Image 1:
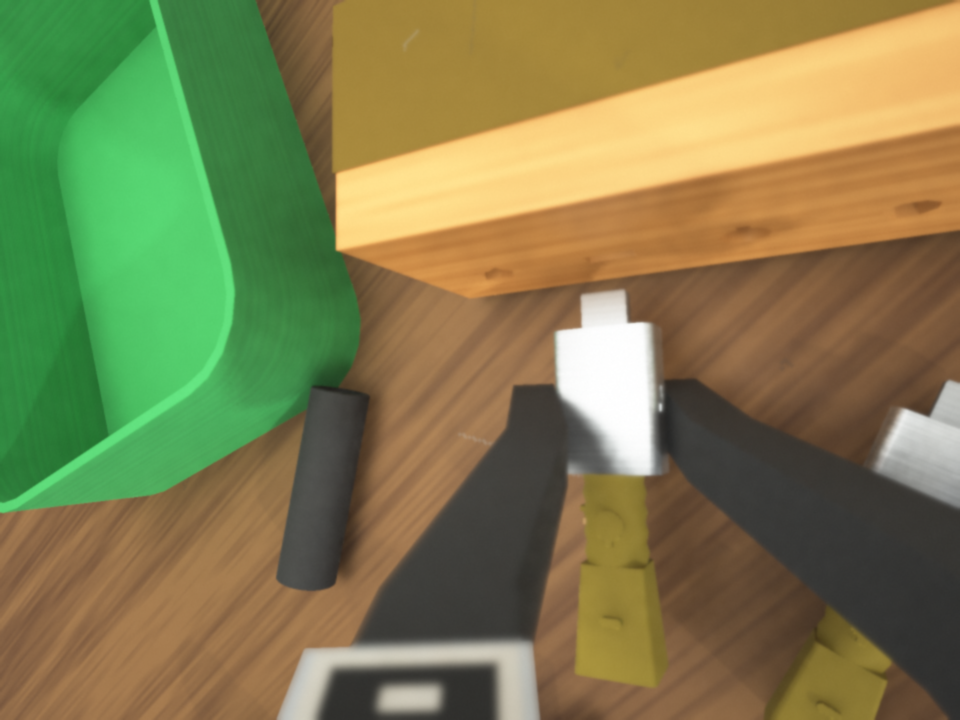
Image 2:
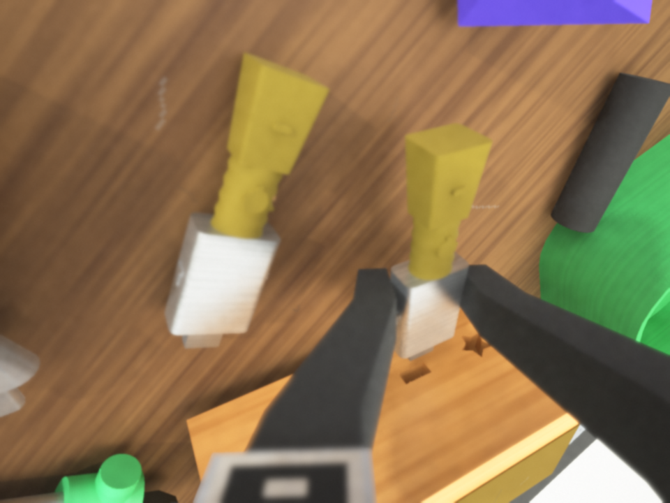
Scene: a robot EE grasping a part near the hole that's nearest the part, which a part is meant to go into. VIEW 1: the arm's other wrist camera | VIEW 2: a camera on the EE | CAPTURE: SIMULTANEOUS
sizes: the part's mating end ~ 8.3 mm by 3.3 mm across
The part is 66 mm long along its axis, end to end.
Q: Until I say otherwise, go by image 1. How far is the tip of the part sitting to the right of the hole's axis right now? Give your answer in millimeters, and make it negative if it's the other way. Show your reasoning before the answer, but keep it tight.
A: Tip at (605, 293), hole at (610, 256)
Gap along the axis ≈ 6.2 mm
Pushed straight in, it lands at (603, 260)
Its miss has a component of 7.4 px to the left
Scale that way ≈ 5.51 px/mm
Offset = 7.4 / 5.51 = 1.3 mm
=> -1.3

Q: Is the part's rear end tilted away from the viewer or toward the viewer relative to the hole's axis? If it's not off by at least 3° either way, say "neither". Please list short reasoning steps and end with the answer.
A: If it were straight, the part would be seen about 78° from end-on
It's seen about 78° from end-on
Its rear end leans 78 - 78 = 0°
=> neither

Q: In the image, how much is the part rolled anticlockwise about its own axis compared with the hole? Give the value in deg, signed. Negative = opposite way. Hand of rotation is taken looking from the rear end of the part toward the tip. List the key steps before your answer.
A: Across its tip, its midline runs from (584, 295) to (626, 290)
Matched to the hole, that would run from (584, 295) to (626, 290)
So it's rolled about 0°
=> 0

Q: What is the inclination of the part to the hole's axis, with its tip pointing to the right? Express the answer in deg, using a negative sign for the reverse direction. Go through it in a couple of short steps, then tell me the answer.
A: Tip at (605, 293)
50 mm back along its center line: (617, 571)
If it were straight, that would be at (620, 571)
The difference has a component of 2.8 px to the left
At about 5.81 px/mm, that's 2.8 / 5.81 = 0.5 mm
Its rear end leans asin(0.5 / 50) = 1° that way, so its tip points to the right
=> 1

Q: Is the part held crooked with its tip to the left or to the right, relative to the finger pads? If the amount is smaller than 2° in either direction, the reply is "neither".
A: neither

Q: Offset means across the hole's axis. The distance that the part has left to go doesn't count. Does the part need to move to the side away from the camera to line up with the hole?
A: No

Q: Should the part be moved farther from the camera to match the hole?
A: No

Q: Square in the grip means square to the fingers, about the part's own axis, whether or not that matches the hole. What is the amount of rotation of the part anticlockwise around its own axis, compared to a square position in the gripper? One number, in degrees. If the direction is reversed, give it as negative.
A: 26
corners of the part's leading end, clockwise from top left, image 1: (582, 294), (623, 289), (628, 292), (587, 297)
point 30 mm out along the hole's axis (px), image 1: (619, 421)
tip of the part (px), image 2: (418, 352)
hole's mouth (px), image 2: (414, 373)
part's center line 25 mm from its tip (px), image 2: (426, 289)
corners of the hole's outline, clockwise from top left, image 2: (398, 373), (423, 362), (431, 372), (406, 384)
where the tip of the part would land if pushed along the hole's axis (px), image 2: (416, 365)
